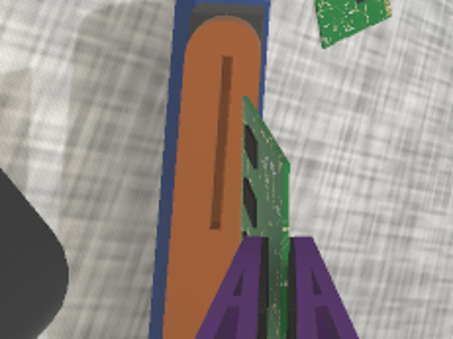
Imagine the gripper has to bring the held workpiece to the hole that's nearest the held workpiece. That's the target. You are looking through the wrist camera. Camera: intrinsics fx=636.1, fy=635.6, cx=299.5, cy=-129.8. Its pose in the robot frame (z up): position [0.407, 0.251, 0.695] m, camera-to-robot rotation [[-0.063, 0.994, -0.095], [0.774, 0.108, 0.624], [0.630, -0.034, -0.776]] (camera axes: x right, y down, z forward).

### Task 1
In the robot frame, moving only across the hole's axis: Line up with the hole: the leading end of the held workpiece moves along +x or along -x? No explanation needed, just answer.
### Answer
-x
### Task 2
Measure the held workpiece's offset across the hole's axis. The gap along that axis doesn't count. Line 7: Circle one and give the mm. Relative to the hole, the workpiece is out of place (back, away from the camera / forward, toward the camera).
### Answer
Back, away from the camera, 2.6 mm
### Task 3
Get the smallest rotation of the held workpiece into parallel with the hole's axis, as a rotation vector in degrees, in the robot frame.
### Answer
[12, -1, 0]
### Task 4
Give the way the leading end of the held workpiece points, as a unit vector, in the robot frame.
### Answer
[-0.01, 0.41, -0.91]
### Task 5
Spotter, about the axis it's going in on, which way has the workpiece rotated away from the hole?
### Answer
Counterclockwise
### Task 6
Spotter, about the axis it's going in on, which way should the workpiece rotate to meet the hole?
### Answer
Clockwise
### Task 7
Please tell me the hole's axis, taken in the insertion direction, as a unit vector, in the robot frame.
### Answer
[0.00, 0.59, -0.81]
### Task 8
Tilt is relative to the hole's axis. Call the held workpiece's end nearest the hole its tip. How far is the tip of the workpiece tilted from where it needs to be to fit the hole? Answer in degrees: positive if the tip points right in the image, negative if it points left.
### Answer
-12°
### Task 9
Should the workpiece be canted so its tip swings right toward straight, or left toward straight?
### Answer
Right
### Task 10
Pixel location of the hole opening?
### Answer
x=220, y=142
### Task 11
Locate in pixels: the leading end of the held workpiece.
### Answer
x=243, y=193
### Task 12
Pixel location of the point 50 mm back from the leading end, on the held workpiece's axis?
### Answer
x=283, y=294
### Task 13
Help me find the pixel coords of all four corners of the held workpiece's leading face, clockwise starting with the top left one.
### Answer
x=242, y=98, x=247, y=98, x=244, y=289, x=238, y=290
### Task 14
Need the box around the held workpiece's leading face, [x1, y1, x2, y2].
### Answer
[238, 98, 247, 290]
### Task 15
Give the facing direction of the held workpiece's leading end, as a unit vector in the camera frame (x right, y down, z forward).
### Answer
[-0.25, 0.06, 0.97]
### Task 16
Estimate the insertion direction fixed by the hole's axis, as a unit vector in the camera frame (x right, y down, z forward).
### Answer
[-0.05, 0.09, 0.99]
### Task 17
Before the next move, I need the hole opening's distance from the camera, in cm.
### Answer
23.2 cm
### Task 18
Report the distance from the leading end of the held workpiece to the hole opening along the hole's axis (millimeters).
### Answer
31.2 mm
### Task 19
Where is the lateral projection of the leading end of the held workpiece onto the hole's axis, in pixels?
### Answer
x=212, y=179
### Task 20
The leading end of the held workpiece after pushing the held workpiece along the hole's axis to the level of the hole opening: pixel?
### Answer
x=246, y=154
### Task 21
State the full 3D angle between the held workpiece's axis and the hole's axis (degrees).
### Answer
12°
